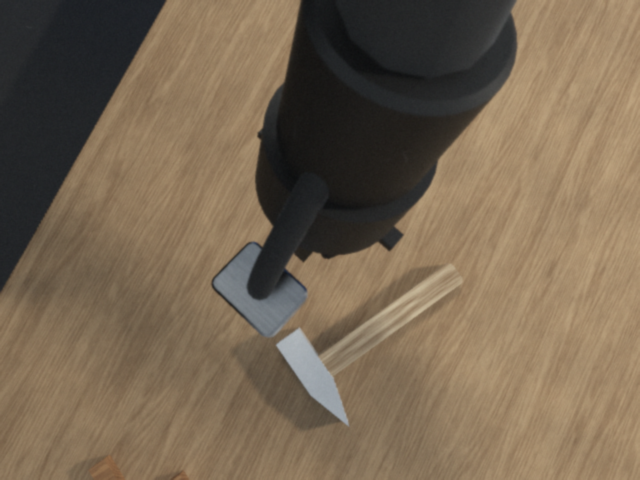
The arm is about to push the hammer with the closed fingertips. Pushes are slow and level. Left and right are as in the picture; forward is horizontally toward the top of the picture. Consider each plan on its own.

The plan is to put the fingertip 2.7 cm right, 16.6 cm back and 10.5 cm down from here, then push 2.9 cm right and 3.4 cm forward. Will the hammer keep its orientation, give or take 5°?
No.

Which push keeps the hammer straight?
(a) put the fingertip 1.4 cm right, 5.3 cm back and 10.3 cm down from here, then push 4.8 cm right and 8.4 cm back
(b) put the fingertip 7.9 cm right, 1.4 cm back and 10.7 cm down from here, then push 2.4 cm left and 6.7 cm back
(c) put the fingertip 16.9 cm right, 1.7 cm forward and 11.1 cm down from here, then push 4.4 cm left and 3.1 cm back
(c)

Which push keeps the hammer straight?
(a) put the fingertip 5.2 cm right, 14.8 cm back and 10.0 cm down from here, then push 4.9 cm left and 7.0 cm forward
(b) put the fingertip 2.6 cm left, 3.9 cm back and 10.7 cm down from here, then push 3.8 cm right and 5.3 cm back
(b)

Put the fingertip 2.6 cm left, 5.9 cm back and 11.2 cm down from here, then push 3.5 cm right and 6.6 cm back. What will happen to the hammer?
It slides, and turns counterclockwise by about 35° (seen from above).

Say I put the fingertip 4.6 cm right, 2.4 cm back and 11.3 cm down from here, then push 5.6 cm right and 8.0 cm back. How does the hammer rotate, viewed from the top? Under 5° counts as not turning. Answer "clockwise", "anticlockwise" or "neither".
clockwise

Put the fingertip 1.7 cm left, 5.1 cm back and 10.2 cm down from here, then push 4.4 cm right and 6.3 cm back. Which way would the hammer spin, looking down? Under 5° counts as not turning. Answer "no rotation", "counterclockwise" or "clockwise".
no rotation

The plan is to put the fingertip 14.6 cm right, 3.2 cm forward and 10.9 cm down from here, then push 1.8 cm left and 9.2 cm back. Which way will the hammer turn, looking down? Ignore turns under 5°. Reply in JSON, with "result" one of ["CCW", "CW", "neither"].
{"result": "CW"}

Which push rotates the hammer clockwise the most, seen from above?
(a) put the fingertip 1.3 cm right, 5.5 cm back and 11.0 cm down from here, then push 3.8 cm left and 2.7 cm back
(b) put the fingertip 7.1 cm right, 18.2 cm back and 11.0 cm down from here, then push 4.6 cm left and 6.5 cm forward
(b)
